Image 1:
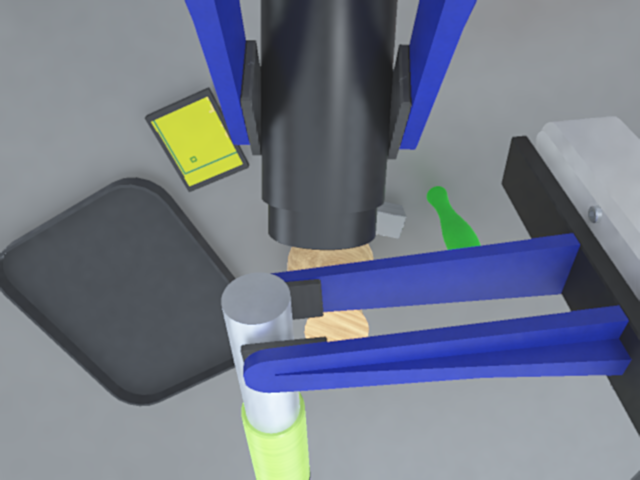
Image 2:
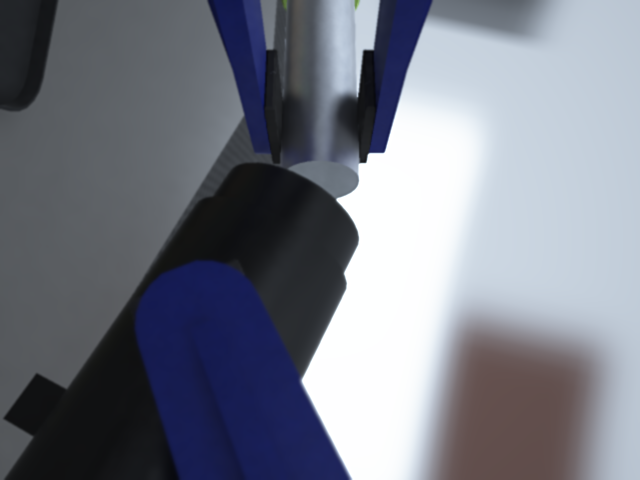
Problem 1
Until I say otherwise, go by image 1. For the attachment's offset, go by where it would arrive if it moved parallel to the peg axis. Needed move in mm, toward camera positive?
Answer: 4.2 mm
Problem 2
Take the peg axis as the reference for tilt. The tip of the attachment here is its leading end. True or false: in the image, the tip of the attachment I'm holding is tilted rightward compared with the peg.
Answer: False
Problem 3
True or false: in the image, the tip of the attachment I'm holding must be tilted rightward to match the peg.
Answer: True
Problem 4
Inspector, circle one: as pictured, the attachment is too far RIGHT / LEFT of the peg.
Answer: Right
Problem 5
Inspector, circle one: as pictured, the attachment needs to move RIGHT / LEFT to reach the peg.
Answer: Left
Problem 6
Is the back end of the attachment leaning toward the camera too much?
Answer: No
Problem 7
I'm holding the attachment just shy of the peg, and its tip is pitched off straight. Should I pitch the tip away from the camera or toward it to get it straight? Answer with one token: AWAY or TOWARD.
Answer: AWAY
